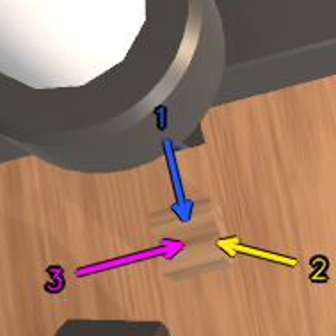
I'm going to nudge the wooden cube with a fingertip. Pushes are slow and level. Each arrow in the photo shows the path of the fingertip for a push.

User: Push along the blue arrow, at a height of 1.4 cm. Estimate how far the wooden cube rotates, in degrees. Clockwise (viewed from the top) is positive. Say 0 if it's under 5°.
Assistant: 0
